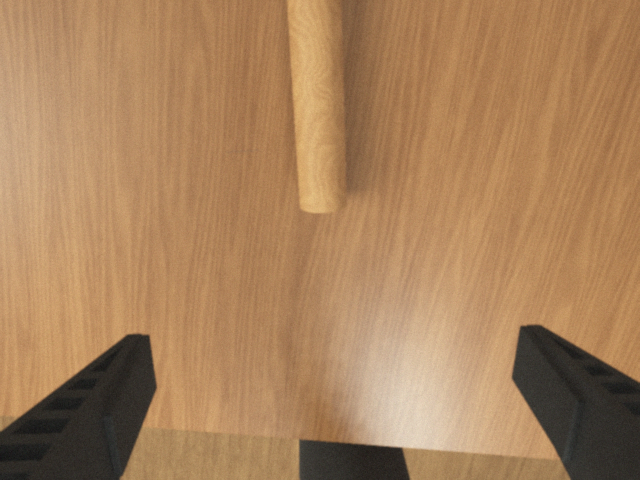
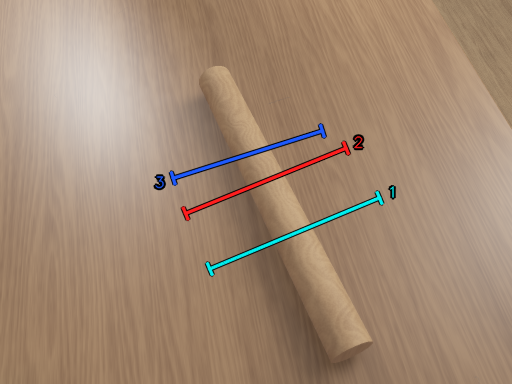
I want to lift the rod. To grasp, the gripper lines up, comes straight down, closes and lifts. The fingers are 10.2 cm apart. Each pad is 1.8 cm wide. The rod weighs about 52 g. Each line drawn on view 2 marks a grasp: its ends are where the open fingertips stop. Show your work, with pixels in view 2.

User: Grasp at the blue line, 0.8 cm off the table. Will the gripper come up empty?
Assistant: Open fingertips: (173, 178) and (322, 130)
Way in: clear.
The fingers overlap it by 1.5 cm from their tips.
Width at the pads: 2.2 cm
Once gripped, the pads press on it head-on.
Weight: about 52 g
Center of mass: (271, 192), 3.4 cm horizontally from the middle of where it's gripped
The pads can hold that.
Answer: No.
